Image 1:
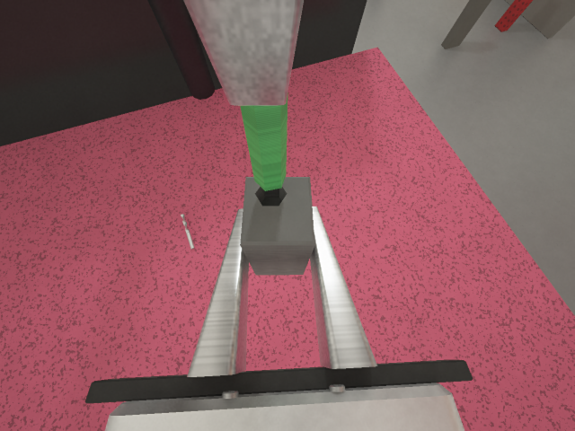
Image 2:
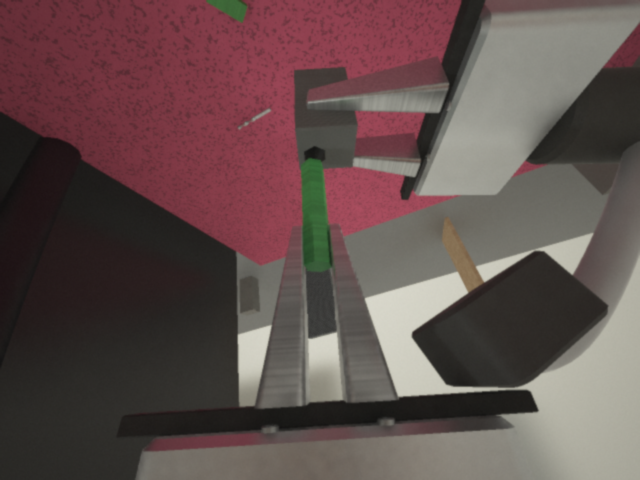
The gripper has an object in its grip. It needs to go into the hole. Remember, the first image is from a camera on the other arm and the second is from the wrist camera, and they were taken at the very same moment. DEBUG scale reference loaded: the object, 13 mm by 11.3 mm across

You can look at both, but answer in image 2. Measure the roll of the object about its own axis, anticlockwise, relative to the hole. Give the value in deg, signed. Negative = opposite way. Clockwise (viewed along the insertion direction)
13
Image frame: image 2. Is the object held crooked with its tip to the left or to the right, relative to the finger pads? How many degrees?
0 degrees
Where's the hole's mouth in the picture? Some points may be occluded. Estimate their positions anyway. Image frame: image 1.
(270, 193)
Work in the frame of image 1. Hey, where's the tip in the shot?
(270, 178)
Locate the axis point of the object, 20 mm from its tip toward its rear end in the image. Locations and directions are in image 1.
(267, 142)
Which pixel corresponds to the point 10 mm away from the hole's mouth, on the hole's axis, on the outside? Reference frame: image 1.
(269, 180)
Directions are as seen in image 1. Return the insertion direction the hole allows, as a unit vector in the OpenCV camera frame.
[-0.01, 0.46, 0.89]
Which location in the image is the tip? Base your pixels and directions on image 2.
(312, 166)
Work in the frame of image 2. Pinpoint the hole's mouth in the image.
(314, 155)
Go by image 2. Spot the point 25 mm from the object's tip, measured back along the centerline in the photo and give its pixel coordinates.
(314, 201)
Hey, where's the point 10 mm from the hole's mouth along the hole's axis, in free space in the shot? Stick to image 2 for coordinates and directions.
(315, 168)
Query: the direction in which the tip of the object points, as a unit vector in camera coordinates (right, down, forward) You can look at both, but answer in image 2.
[-0.05, -0.85, 0.52]
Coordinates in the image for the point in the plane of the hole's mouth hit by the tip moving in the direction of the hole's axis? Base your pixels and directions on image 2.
(311, 155)
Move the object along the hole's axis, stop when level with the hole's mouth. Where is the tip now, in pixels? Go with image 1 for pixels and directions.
(271, 189)
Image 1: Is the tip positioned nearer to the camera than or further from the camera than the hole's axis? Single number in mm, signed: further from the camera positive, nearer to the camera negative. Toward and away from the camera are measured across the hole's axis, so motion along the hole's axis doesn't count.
1.9
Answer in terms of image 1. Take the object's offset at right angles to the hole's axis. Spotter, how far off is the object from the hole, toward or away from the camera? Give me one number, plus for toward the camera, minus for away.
-1.9 mm
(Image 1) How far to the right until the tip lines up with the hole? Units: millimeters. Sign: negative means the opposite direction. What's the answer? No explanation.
-0.4
